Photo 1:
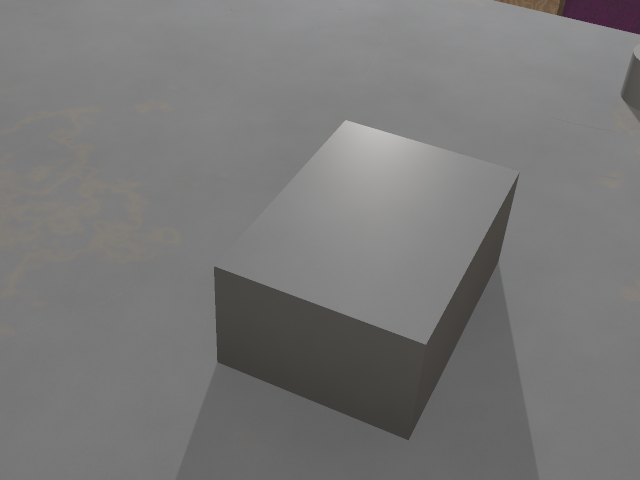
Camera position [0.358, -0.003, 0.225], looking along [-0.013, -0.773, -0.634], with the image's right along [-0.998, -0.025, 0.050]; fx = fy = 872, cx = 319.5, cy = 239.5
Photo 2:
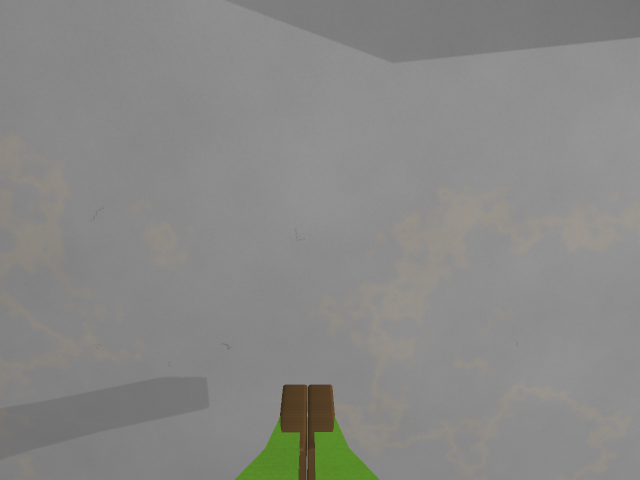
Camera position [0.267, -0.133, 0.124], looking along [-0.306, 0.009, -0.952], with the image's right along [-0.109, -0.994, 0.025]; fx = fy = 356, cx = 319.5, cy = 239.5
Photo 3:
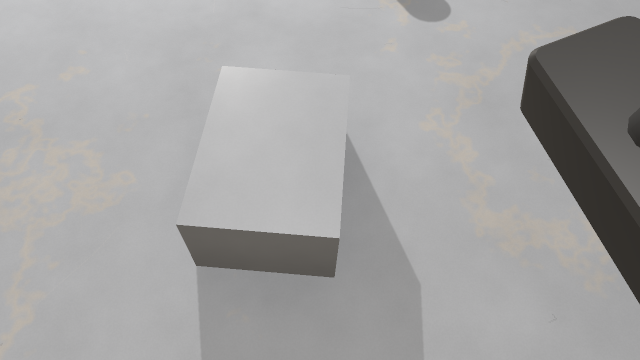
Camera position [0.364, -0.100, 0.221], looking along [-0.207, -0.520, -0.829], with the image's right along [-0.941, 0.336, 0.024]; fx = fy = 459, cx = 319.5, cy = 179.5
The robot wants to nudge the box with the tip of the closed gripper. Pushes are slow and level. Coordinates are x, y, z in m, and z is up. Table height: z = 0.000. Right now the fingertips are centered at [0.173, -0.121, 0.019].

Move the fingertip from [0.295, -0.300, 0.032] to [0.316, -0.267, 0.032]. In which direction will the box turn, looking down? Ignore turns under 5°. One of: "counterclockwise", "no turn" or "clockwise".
no turn
